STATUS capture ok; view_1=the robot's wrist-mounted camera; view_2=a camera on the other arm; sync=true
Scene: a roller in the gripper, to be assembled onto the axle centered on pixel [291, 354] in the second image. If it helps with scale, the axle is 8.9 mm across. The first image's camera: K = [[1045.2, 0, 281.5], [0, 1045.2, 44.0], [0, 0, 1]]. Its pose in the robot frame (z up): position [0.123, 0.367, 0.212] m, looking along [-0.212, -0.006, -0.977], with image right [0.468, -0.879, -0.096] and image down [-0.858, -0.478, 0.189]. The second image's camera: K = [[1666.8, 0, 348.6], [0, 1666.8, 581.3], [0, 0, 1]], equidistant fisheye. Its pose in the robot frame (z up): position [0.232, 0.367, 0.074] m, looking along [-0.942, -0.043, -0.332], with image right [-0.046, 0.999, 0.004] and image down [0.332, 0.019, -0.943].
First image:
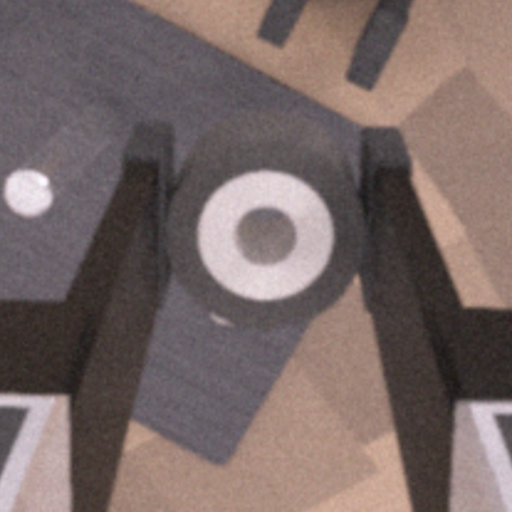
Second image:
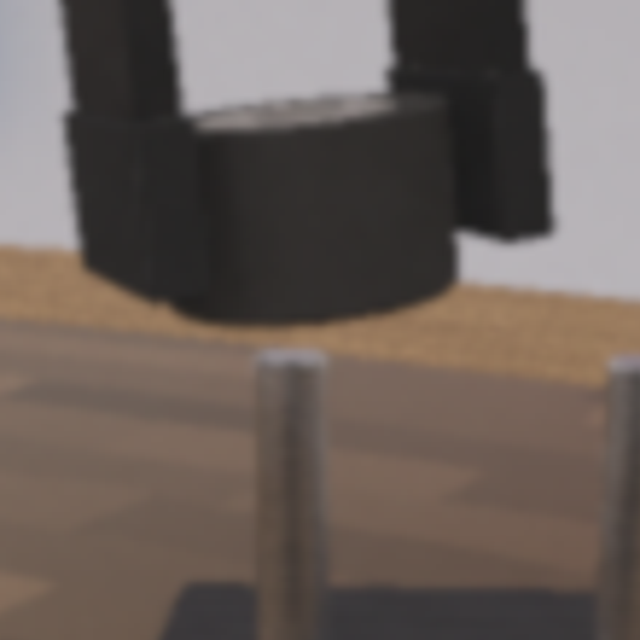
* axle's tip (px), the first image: [228, 303]
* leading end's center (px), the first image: [266, 194]
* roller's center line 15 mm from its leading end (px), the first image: [265, 227]
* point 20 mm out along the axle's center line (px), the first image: [210, 356]
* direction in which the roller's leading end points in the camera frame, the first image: [-0.01, -0.19, 0.98]
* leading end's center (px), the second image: [314, 294]
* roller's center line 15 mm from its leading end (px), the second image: [299, 150]
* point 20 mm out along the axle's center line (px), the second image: [290, 188]
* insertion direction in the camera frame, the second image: [0.00, 0.94, 0.33]
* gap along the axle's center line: 12 mm
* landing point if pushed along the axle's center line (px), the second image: [314, 405]
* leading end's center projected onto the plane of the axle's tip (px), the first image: [273, 173]

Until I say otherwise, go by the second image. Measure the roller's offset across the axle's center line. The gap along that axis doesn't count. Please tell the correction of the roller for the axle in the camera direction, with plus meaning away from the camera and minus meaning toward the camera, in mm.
+27 mm

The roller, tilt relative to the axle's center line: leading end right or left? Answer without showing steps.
right

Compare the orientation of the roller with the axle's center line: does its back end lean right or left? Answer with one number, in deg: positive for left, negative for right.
5

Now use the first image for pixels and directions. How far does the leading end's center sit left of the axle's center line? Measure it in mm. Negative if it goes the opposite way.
0
